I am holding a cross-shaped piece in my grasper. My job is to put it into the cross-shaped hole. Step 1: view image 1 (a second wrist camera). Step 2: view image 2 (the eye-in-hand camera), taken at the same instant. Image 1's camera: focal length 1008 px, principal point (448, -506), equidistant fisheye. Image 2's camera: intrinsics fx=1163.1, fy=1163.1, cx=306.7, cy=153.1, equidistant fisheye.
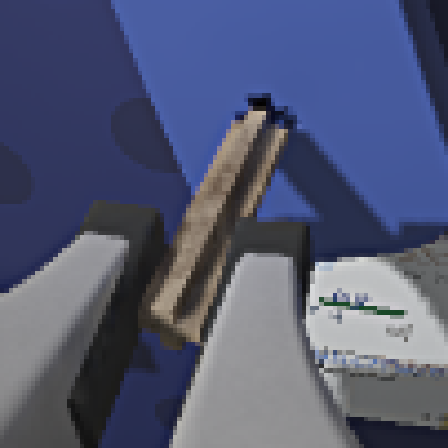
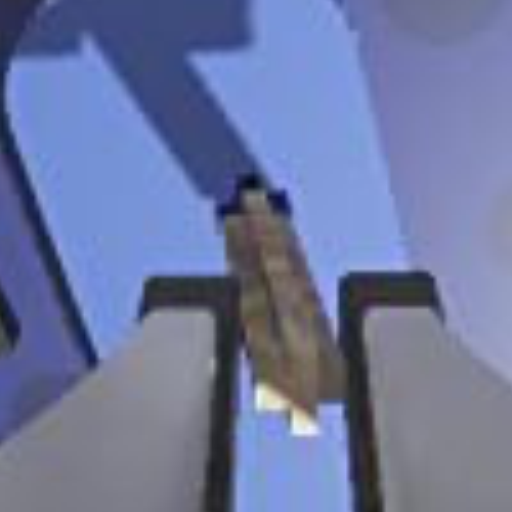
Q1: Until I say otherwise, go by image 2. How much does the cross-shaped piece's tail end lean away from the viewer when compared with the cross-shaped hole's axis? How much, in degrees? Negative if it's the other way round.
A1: -5

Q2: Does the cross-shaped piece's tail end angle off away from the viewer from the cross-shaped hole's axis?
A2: No

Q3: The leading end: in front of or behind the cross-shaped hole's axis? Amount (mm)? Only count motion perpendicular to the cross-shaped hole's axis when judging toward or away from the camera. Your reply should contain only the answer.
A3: Behind, 0.1 mm

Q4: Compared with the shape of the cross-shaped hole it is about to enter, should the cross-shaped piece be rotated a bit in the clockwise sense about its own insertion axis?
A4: No
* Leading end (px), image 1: (260, 130)
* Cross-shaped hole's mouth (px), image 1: (266, 120)
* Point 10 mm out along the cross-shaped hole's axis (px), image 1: (253, 164)
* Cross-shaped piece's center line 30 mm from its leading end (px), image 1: (183, 296)
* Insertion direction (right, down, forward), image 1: [0.01, 0.00, 1.00]
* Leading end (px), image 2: (255, 224)
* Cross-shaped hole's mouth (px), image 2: (252, 212)
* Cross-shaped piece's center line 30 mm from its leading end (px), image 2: (294, 361)
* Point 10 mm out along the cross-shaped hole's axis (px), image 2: (250, 256)
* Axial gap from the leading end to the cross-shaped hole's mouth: 2.7 mm
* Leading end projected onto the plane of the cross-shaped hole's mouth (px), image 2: (255, 212)
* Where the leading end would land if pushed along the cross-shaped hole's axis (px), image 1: (264, 119)
